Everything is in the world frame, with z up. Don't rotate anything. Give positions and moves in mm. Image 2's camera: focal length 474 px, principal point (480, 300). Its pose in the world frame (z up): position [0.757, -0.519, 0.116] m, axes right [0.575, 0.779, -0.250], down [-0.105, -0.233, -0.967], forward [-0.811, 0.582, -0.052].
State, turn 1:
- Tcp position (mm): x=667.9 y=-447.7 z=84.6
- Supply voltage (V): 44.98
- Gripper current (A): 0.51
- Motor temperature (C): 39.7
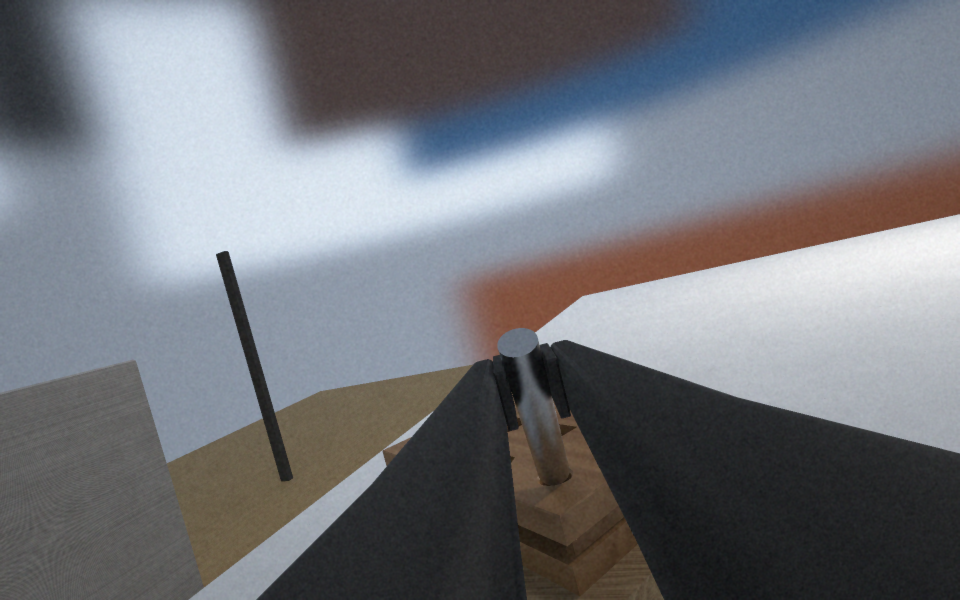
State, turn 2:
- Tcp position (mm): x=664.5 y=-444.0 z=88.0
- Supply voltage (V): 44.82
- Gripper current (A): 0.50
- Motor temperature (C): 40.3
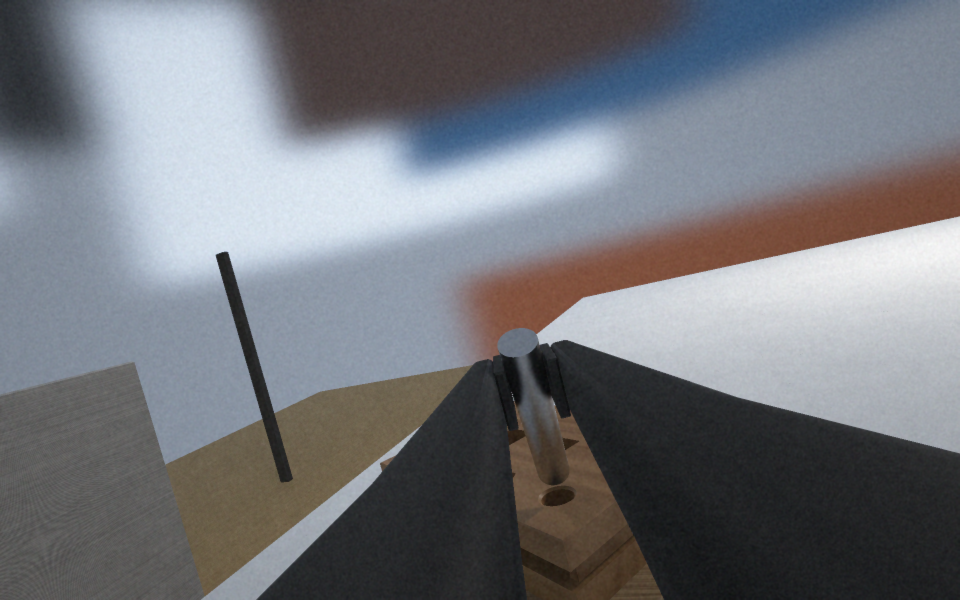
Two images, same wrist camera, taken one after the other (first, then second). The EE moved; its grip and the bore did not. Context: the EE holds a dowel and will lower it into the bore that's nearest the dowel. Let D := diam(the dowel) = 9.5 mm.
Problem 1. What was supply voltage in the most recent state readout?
44.82 V
